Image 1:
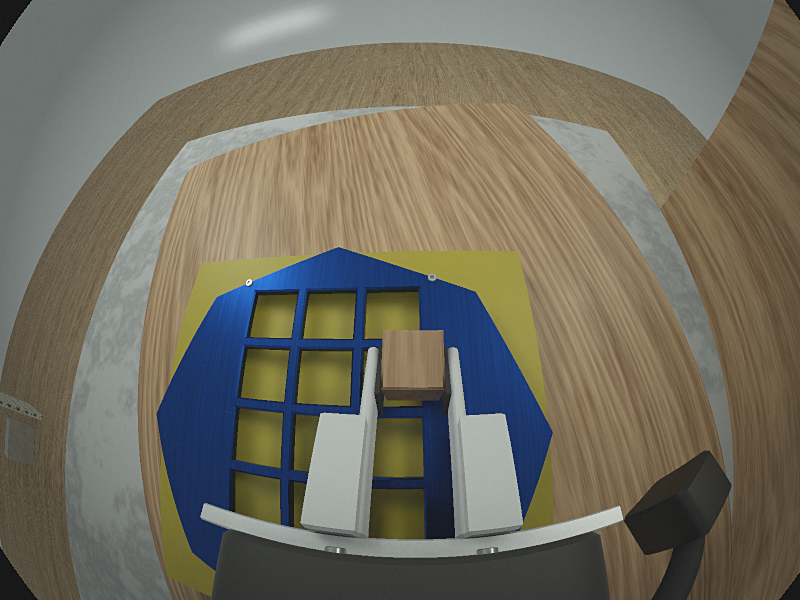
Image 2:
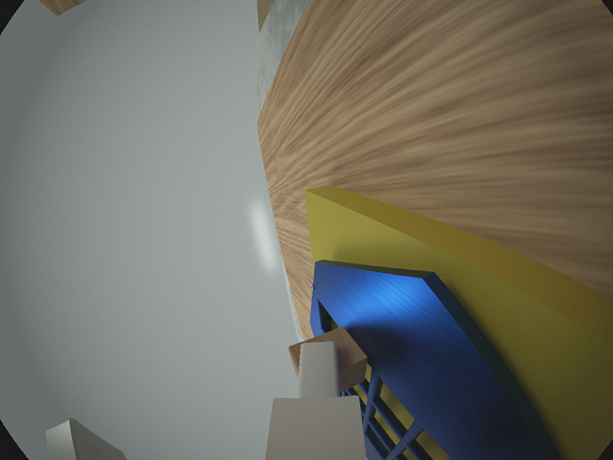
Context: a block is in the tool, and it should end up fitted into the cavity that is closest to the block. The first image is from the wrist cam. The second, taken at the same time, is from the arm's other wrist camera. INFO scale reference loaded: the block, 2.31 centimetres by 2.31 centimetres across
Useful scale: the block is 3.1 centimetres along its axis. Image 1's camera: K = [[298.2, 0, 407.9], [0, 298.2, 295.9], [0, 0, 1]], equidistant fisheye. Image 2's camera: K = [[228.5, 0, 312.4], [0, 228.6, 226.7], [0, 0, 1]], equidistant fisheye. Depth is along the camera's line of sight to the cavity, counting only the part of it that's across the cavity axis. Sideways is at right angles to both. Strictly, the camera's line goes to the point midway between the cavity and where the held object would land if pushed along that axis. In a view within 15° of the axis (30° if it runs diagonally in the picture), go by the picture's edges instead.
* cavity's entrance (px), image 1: [391, 376]
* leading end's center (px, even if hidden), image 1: [412, 376]
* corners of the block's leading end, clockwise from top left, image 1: [390, 354], [435, 354], [436, 398], [389, 398]
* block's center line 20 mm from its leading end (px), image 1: [413, 365]
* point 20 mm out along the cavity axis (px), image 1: [388, 366]
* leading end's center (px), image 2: [355, 353]
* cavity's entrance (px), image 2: [355, 364]
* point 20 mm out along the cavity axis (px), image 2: [321, 378]
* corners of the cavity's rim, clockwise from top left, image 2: [342, 332], [370, 367], [367, 393], [343, 360]
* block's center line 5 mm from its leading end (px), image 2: [346, 357]
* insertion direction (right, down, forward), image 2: [0.92, -0.23, 0.32]
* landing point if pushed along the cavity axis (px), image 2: [355, 353]
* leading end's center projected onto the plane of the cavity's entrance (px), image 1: [412, 376]
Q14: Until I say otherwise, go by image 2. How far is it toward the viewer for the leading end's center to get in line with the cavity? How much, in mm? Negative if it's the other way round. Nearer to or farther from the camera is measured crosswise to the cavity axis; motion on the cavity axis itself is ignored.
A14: -8
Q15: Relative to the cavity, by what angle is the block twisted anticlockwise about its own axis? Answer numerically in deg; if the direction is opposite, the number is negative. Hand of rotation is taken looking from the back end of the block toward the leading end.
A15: -1
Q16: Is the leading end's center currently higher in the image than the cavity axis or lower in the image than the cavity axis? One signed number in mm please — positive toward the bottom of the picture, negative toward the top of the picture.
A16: -5
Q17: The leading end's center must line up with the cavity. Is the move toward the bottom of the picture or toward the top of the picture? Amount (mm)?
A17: 5 mm down
